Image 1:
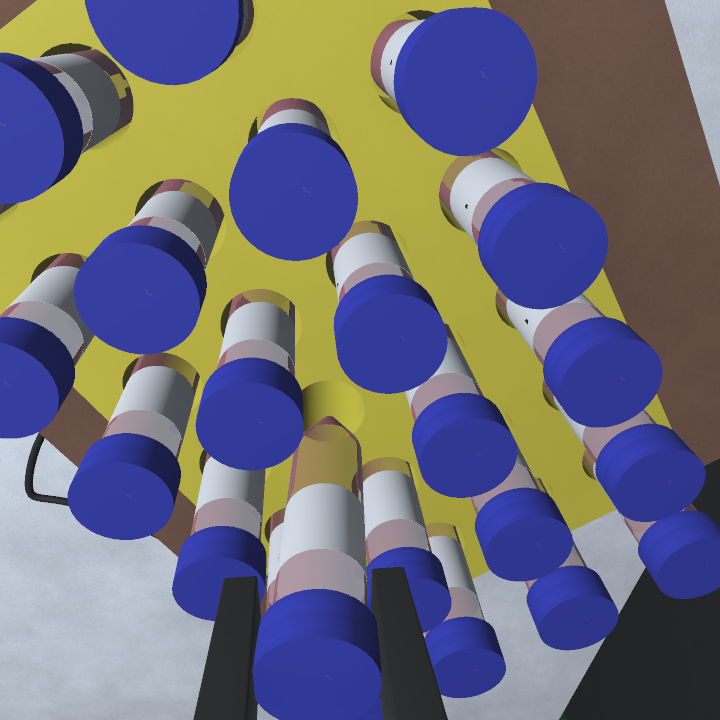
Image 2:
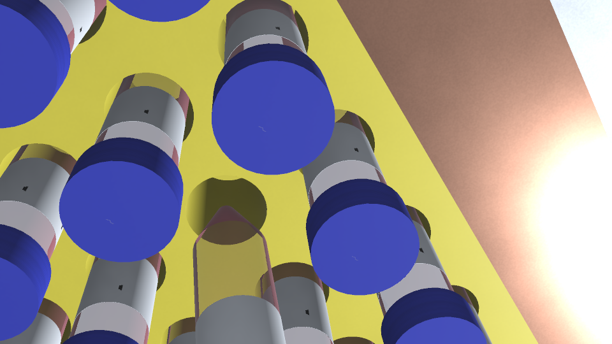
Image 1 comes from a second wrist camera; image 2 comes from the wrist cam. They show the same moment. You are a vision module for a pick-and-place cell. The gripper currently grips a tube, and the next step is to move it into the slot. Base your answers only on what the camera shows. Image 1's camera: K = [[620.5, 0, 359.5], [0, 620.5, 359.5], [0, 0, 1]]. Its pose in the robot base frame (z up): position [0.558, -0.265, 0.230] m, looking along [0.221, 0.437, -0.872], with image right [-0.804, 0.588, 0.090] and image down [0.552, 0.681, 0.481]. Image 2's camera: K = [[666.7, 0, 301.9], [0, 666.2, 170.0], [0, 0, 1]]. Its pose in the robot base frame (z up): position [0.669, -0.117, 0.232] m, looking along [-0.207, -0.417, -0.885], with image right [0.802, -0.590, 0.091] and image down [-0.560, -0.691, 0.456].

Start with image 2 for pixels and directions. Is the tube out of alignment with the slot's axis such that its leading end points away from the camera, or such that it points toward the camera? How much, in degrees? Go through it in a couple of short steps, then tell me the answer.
If it were straight, the tube would be seen about 31° from end-on
It's seen about 35° from end-on
Its tail end leans 35 - 31 = 4° away from the camera, so its leading end points toward the camera
So: Toward, 4°

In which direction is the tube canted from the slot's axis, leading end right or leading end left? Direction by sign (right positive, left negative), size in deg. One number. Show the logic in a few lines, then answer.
Leading end at (226, 212)
30 mm back along its center line: (235, 292)
If it were straight, that would be at (224, 284)
The difference has a component of 10.7 px right
At about 4.71 px/mm, that's 10.7 / 4.71 = 2.3 mm
Its tail end leans asin(2.3 / 30) = 4° that way, so its leading end points left
So: -4

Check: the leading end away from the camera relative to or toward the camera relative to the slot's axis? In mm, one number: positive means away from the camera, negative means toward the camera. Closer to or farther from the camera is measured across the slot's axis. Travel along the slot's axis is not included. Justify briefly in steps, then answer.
Image 2: leading end at (226, 212), slot at (226, 211)
Image 1: leading end at (329, 422), slot at (328, 411)
Let g be the gap along the axis, d the offset away from image 2's camera, and s the offset to the right in image 2
s ≈ -0.1 mm
In image 2 it looks 0.4 mm out along the axis: 0.51 g + 0.86 d = 0.4
In image 1 it looks 3.0 mm out along the axis: 0.55 g - 0.83 d - 0.1 s = 3.0
Solving: g = 3.2 mm, d = -1.5 mm
So: -1.5

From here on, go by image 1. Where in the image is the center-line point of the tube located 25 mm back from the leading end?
(326, 474)

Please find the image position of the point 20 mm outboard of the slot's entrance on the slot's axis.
(332, 455)

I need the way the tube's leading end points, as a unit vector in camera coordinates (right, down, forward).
[-0.02, -0.41, 0.91]

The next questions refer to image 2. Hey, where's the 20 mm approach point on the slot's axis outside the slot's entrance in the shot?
(225, 255)

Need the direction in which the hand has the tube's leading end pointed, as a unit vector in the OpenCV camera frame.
[-0.16, -0.52, 0.84]

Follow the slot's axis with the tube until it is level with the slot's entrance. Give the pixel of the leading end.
(226, 206)

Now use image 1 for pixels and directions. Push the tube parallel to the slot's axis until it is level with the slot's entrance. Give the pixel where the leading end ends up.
(328, 416)
